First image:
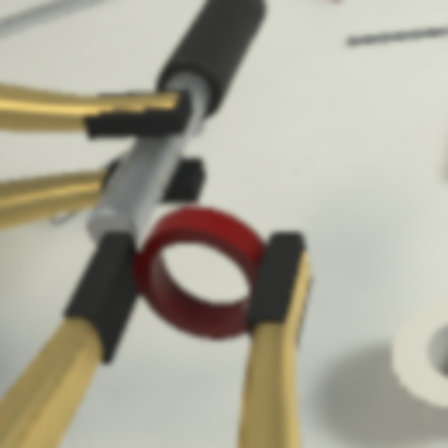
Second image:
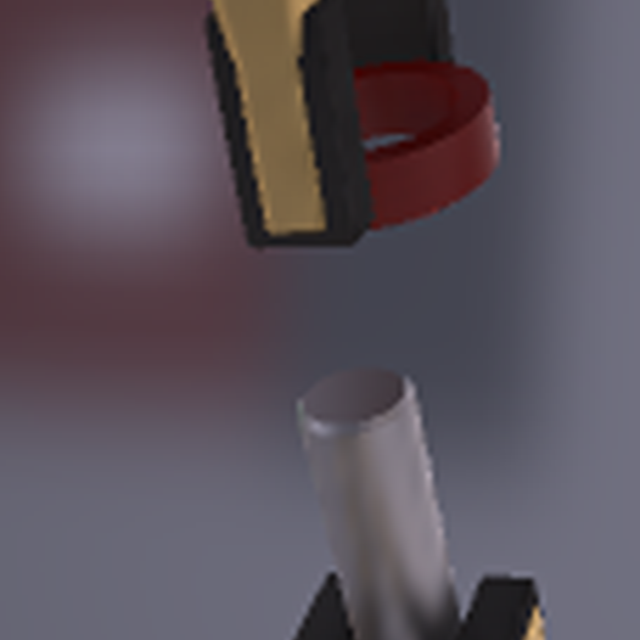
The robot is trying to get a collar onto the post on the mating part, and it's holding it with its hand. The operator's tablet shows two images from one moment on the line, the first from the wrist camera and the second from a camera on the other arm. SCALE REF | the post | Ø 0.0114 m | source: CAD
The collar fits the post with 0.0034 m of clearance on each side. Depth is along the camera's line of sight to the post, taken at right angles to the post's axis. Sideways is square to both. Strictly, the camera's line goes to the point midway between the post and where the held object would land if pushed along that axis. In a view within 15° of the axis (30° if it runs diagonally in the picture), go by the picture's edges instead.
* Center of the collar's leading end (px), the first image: (210, 262)
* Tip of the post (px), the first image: (111, 235)
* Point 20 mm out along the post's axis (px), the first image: (79, 300)
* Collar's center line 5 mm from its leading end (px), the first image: (202, 279)
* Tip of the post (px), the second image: (354, 395)
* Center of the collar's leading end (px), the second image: (382, 173)
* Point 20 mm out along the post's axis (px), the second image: (314, 198)
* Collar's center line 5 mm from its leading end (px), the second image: (373, 129)
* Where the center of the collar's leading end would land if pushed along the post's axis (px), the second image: (399, 273)
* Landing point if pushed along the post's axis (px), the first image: (224, 225)
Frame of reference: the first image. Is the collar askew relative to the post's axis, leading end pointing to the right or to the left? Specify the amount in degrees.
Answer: Right, 4 degrees
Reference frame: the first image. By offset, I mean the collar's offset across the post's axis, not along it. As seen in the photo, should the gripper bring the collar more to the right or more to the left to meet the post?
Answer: It should bring it more to the left.
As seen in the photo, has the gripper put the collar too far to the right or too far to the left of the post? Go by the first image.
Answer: It has put it too far to the right.
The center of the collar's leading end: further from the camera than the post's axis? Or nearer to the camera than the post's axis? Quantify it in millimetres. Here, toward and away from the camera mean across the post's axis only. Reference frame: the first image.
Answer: Nearer, 15 mm
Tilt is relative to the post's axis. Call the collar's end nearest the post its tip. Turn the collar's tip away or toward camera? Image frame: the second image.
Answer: toward
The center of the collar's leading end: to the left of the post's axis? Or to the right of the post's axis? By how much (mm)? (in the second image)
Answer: Right, 7 mm
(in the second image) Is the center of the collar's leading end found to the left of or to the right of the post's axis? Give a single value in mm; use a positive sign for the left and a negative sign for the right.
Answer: -7
